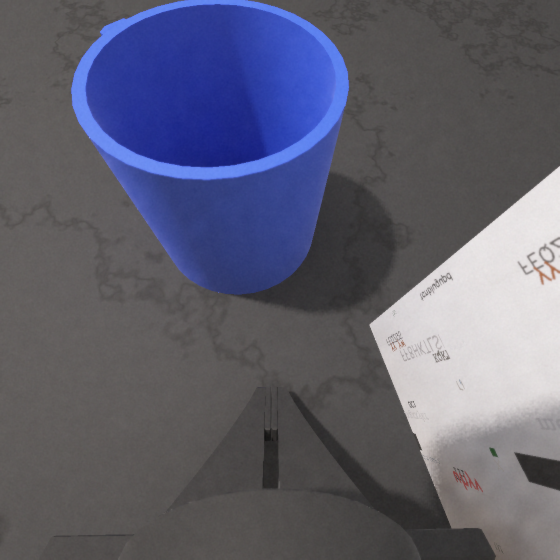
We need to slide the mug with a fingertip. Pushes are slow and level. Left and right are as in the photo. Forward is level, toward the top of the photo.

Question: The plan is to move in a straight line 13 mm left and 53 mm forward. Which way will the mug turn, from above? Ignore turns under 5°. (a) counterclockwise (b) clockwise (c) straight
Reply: c

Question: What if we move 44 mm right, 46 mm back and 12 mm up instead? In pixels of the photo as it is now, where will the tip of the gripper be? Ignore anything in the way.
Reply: (419, 557)

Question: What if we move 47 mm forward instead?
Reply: (272, 279)
